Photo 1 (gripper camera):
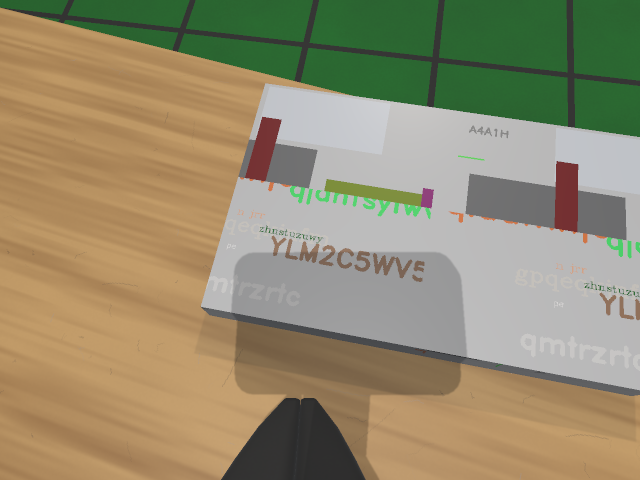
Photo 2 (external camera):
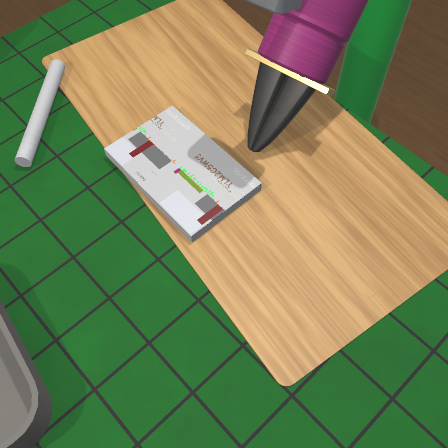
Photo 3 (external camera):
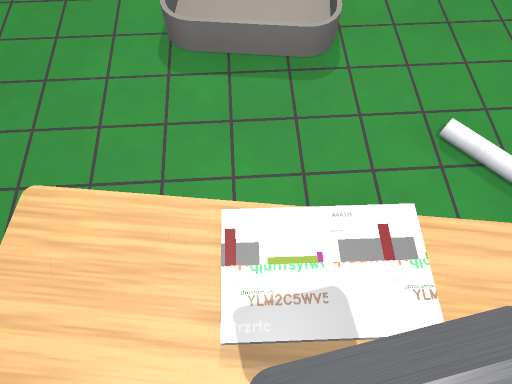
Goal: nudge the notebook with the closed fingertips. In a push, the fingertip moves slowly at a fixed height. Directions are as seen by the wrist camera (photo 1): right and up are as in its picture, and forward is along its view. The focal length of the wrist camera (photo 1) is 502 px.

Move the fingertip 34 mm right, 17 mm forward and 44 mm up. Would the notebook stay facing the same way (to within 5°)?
Yes
